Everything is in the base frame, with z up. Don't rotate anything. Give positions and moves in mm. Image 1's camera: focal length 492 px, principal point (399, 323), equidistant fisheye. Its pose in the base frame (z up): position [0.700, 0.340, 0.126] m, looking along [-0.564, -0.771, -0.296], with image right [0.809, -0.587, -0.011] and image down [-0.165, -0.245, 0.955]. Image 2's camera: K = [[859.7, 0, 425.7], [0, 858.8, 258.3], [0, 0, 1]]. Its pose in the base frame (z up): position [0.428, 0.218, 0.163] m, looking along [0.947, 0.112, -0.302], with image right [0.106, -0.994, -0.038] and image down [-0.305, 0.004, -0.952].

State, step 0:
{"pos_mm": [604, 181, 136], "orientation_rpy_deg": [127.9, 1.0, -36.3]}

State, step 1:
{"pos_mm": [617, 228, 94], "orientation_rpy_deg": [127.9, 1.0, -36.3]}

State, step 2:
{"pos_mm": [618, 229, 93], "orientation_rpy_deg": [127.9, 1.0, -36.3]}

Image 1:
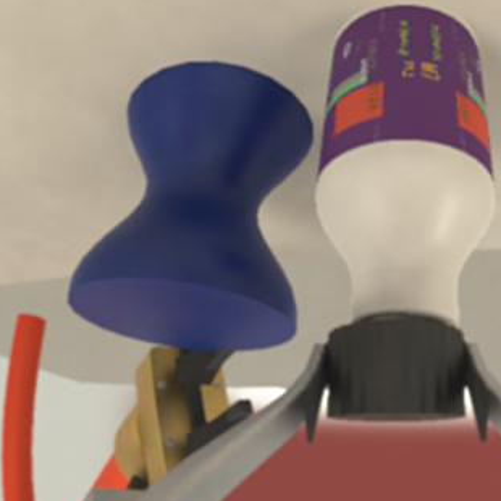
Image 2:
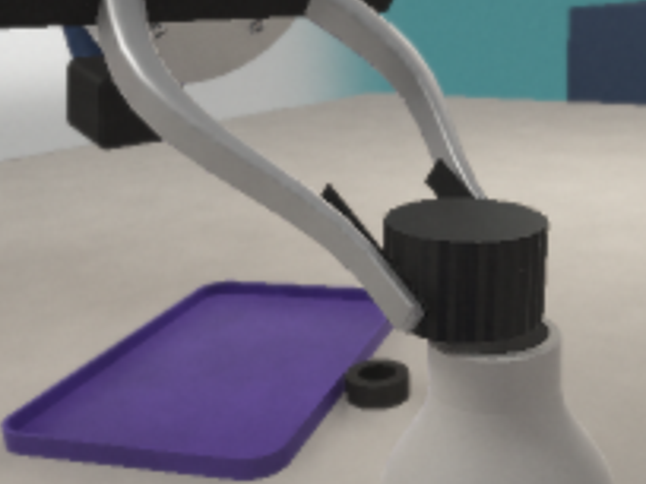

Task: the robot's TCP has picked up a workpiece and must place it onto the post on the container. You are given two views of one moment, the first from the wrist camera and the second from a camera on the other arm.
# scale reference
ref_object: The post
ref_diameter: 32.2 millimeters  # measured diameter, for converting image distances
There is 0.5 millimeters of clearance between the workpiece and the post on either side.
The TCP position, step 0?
[604, 181, 136]
